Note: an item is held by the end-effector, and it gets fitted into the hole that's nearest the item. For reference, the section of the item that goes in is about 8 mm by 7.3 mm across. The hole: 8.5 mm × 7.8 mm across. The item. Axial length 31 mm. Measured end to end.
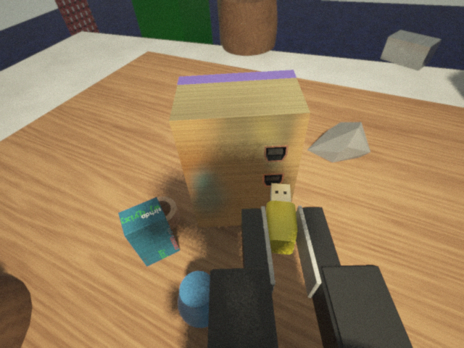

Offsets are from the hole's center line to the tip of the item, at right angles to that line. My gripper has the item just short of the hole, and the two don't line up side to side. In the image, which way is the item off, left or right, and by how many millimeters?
Right, 2.3 mm
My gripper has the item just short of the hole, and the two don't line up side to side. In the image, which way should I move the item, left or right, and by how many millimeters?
Left, 2.3 mm
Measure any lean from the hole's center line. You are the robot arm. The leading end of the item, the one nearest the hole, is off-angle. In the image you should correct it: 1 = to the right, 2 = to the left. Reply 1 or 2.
2
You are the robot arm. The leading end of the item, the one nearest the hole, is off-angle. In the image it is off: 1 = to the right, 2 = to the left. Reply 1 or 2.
1
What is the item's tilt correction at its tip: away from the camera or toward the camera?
The tip needs 9° toward the camera.
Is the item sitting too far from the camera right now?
No
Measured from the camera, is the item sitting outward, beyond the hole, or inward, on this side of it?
Inward
